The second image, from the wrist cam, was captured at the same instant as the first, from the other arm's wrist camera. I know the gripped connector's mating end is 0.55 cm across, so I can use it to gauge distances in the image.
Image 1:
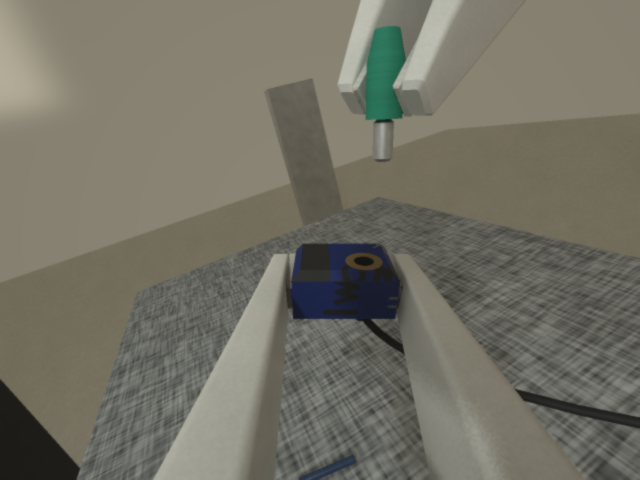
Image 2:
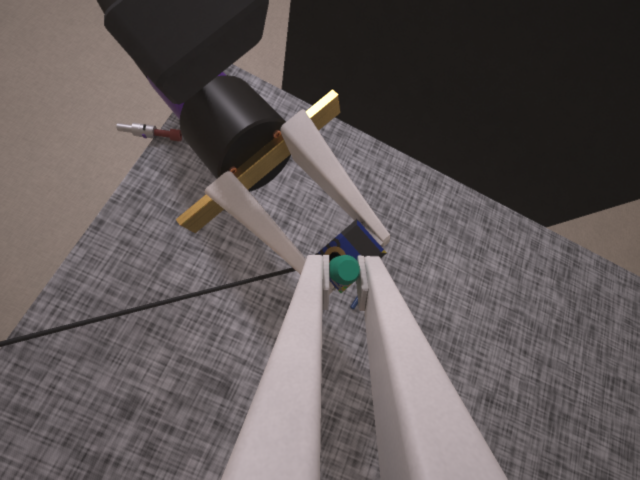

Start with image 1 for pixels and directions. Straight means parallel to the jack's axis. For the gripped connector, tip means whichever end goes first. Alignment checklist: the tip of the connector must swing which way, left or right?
left

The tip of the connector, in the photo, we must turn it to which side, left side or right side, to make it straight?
left

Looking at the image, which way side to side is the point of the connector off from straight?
Right

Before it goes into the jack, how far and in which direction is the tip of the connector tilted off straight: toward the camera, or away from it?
2° toward the camera

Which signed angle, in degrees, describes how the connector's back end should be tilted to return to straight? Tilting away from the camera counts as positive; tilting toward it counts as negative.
-2°

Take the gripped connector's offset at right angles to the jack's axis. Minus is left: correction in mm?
-3.2 mm

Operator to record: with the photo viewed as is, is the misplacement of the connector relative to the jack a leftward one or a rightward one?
Rightward

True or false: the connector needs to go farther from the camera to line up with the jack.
False

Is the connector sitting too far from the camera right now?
Yes

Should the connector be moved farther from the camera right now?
No
